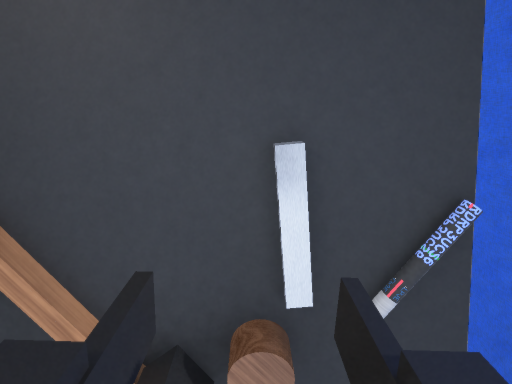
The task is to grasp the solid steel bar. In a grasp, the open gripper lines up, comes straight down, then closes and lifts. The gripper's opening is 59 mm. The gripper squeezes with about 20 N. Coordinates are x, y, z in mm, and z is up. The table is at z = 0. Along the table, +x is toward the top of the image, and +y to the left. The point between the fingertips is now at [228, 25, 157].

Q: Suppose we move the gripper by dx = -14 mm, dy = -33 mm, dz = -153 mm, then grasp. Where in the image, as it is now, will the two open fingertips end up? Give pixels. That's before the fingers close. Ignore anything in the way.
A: [254, 204] and [327, 207]

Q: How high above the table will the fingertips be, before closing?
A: 4 mm

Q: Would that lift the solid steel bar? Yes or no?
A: Yes
